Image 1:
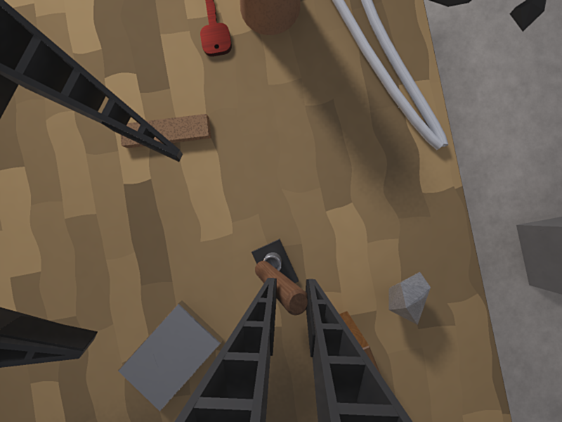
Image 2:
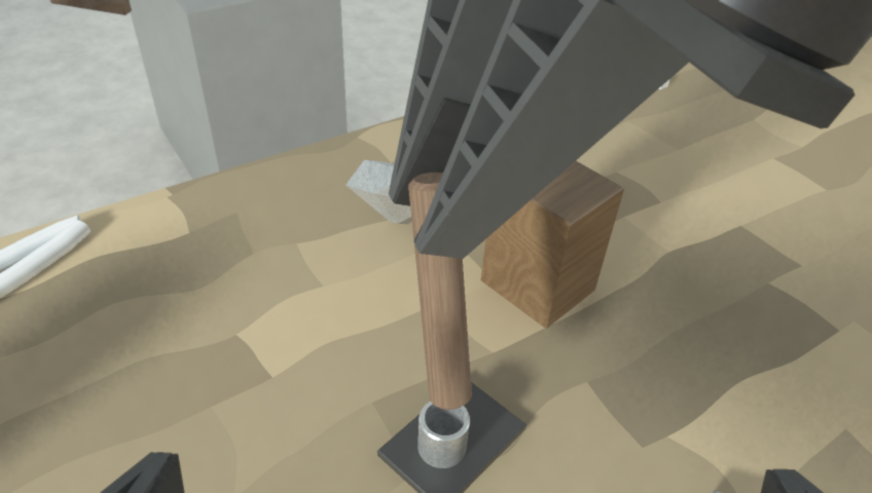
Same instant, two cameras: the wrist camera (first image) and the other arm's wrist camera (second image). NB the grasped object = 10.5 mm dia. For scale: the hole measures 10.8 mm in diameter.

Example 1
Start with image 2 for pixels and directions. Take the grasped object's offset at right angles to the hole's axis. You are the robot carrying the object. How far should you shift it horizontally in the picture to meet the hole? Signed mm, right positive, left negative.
-1.1 mm

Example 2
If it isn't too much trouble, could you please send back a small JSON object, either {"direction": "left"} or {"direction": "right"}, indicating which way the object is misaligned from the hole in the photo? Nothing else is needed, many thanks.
{"direction": "right"}

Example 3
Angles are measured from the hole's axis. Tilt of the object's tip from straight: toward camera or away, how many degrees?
Toward, 19°

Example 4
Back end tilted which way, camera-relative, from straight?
Away from the camera.

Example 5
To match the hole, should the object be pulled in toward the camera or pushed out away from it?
Pushed out

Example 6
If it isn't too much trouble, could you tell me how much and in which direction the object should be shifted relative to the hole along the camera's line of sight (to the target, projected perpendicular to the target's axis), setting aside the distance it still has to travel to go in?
5.0 mm away from the camera

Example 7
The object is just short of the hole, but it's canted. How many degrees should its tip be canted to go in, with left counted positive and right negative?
+9°

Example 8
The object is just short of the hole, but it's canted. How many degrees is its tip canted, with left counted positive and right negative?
-9°

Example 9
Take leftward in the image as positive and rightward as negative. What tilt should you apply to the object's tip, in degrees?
9°
